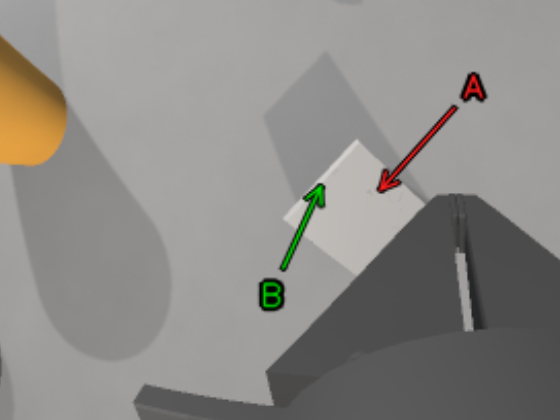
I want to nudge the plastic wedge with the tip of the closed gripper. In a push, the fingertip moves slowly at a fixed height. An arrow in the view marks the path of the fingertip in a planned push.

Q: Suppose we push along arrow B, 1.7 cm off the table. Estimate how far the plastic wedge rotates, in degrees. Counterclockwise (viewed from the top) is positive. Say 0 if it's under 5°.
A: -34

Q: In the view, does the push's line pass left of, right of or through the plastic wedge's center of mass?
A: Left of it

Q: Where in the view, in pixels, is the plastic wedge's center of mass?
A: (357, 210)

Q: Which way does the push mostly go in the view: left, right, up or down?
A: up
